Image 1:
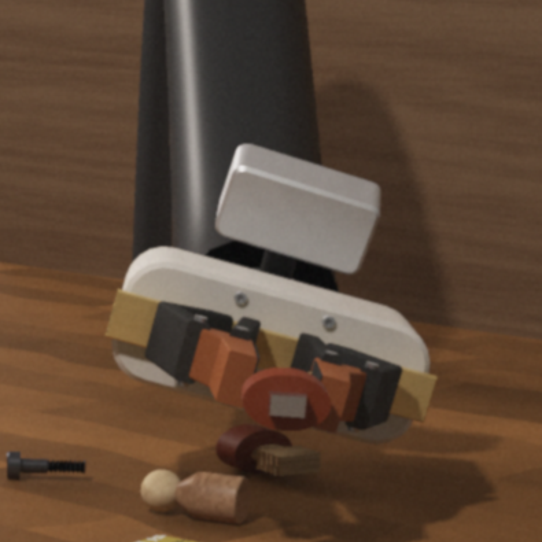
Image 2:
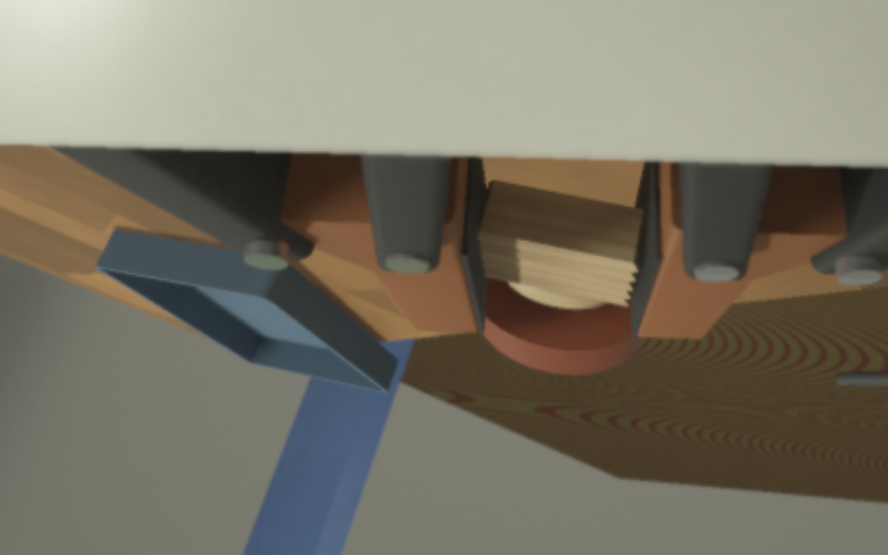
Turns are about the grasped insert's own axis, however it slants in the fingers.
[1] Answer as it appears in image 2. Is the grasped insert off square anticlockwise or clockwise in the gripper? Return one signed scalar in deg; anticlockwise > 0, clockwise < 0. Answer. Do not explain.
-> -11

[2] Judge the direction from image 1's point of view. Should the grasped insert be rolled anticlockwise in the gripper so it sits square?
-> no

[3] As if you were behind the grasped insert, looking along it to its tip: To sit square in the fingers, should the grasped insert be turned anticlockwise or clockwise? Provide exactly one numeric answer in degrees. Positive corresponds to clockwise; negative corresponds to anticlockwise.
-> -11
